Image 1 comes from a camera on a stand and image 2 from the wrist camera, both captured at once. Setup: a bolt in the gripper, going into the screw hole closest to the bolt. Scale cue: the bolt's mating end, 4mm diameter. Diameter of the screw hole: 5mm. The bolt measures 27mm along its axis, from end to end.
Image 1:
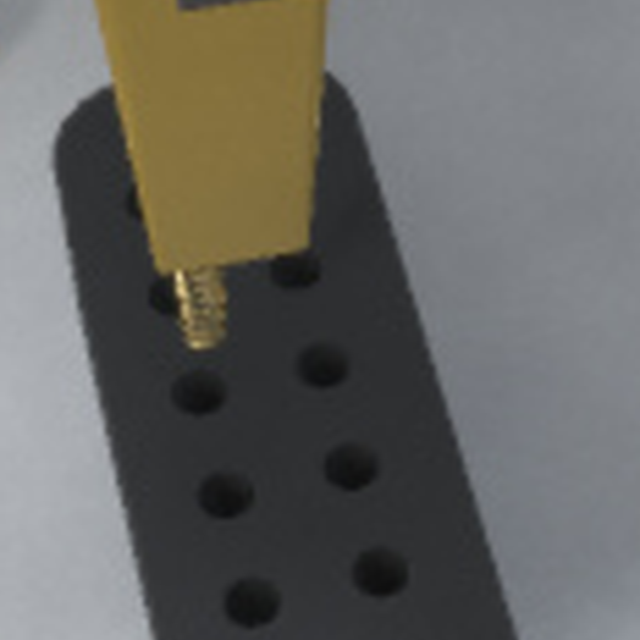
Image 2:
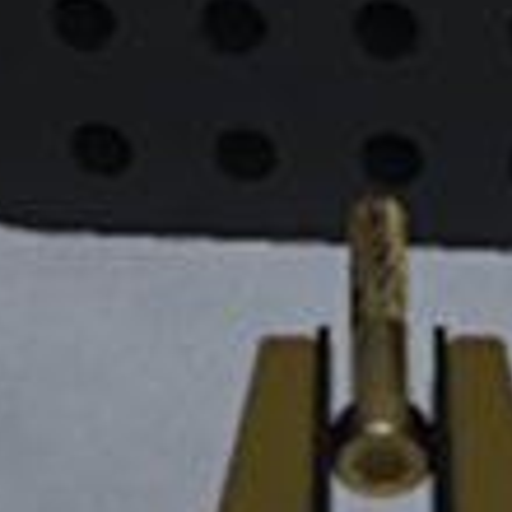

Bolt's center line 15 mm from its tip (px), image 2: (379, 348)
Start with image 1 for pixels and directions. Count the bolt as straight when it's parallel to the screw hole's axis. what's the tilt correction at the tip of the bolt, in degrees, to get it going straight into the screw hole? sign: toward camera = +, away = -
+7°
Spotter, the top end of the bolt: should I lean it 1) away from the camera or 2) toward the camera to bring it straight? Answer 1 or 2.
1
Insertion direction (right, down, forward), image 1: [-0.04, 0.64, 0.77]
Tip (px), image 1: (204, 330)
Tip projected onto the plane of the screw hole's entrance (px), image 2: (391, 148)
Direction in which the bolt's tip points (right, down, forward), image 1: [-0.08, 0.53, 0.84]
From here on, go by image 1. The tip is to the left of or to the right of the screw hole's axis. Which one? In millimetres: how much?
1 mm right
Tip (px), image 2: (376, 217)
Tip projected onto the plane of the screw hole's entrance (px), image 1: (212, 389)
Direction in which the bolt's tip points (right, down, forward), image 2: [-0.01, -0.64, 0.76]
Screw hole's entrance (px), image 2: (391, 160)
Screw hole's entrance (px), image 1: (199, 392)
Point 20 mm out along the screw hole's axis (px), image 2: (357, 325)
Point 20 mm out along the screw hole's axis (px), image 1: (181, 255)
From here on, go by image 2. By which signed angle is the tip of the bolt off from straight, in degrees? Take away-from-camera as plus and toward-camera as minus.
+2°
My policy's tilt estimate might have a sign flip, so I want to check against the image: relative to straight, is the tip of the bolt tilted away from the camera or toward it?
The tip is tilted away from the camera.
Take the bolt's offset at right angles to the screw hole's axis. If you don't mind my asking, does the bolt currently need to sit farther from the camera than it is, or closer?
farther
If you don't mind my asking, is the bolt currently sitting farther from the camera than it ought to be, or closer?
closer
